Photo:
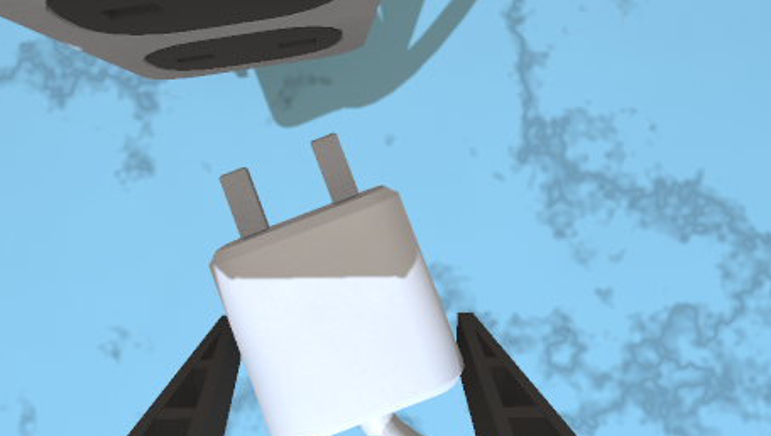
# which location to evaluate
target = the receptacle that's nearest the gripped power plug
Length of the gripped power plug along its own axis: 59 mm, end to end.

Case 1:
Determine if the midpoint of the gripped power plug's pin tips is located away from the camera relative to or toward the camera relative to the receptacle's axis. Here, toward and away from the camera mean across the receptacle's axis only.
Away
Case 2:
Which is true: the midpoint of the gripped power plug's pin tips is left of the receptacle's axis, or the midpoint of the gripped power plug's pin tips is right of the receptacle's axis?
Right
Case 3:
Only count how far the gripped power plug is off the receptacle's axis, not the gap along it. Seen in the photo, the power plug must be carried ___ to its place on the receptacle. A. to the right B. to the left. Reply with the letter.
B
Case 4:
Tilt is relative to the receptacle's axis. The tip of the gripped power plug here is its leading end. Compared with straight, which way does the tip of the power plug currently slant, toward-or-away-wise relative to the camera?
Away from the camera
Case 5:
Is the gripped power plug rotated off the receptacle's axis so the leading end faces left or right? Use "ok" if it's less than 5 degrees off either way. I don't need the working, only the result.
Left
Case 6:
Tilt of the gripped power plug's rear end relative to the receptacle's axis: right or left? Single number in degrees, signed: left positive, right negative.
-12
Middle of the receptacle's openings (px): (246, 51)
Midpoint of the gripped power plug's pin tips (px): (277, 154)
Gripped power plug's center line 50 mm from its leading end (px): (356, 363)
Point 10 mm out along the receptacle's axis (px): (253, 96)
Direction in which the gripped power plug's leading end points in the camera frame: [-0.36, -0.93, 0.06]
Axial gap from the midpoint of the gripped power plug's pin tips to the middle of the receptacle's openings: 22.8 mm
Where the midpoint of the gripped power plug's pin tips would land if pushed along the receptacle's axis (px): (263, 55)
